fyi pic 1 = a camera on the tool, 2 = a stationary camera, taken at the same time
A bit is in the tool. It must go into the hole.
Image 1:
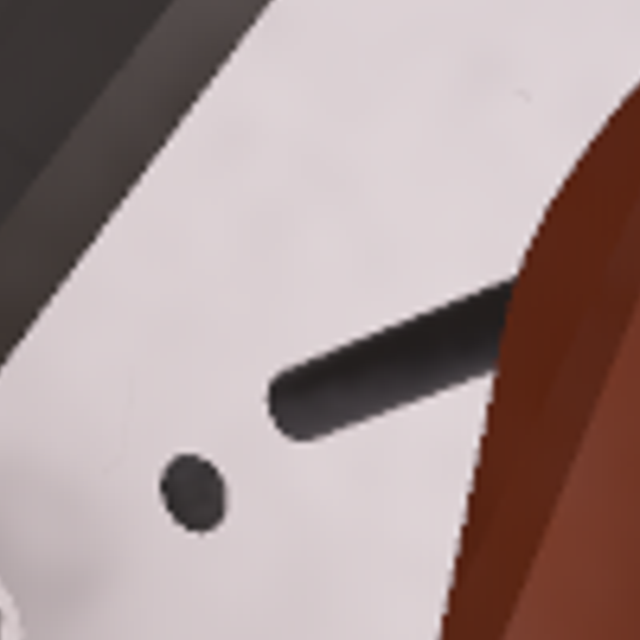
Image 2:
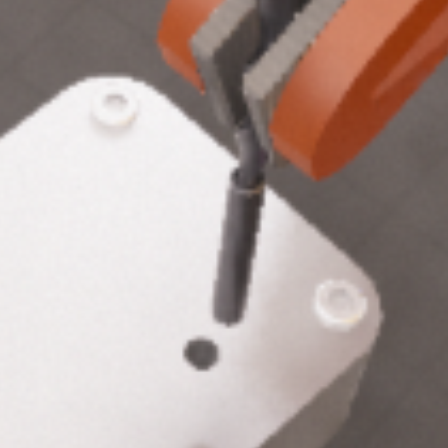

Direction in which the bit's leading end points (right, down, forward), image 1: [-0.73, 0.32, 0.61]
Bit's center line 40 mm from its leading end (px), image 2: [267, 52]
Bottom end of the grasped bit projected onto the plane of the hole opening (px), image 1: [167, 467]
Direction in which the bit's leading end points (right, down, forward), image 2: [-0.04, 0.57, 0.82]
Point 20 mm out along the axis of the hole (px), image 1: [448, 374]
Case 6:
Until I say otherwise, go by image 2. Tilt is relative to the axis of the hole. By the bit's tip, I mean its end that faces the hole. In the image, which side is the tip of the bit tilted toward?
Right
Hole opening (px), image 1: [194, 493]
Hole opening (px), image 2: [201, 353]
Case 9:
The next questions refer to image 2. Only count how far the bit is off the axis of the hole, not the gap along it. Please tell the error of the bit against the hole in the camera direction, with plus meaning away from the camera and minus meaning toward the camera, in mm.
-1 mm
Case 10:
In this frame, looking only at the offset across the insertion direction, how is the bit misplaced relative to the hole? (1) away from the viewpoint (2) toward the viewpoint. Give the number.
2
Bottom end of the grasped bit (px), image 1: [292, 407]
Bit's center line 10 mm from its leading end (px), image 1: [434, 351]
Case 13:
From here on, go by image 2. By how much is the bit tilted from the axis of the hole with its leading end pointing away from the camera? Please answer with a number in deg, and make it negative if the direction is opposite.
-1
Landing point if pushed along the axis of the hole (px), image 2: [214, 365]
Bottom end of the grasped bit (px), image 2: [227, 313]
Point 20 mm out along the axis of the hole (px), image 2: [226, 249]
